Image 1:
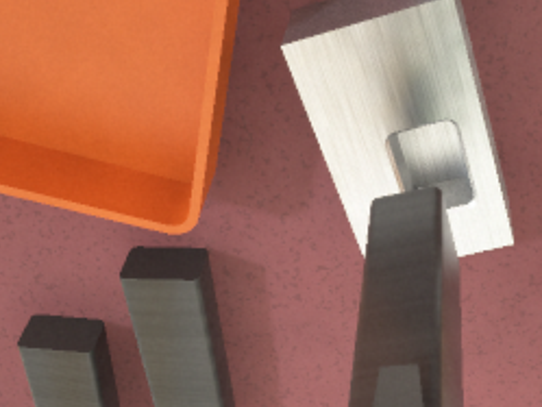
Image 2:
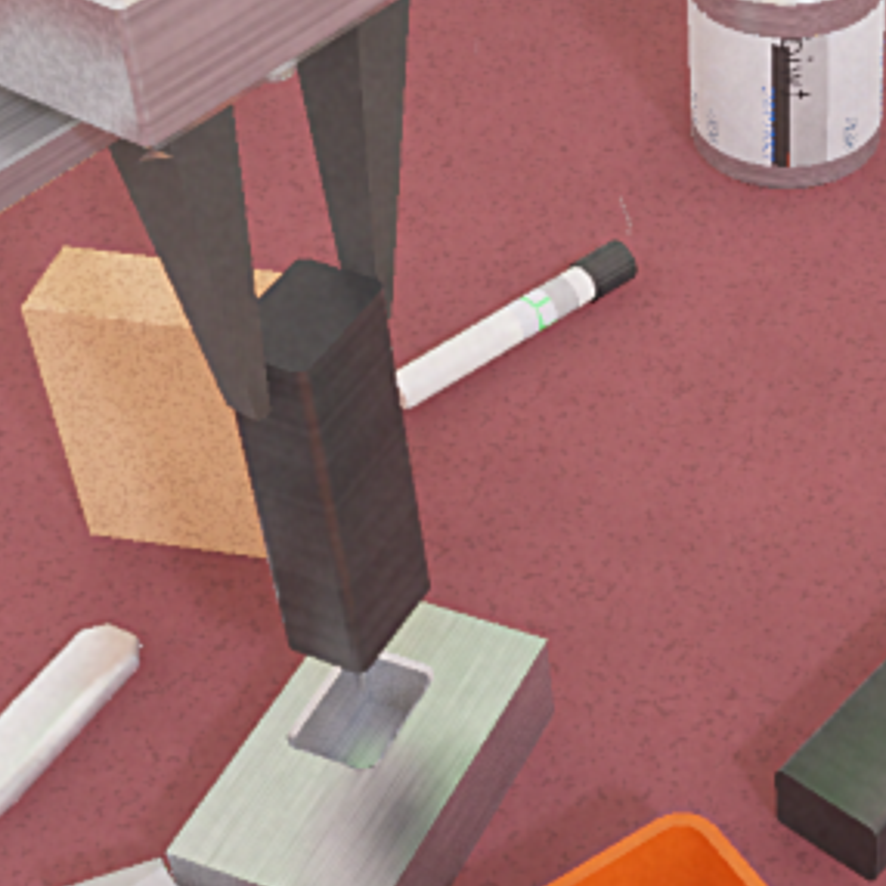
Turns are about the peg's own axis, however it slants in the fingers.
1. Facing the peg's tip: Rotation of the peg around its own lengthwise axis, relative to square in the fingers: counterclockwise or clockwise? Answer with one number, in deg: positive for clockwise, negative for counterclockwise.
9
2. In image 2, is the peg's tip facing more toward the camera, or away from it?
Away
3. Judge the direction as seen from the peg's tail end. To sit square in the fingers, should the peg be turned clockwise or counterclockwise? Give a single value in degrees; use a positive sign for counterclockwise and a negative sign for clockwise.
-9
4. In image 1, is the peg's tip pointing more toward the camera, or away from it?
Away
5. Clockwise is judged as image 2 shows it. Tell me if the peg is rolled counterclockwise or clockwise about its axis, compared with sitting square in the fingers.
Counterclockwise
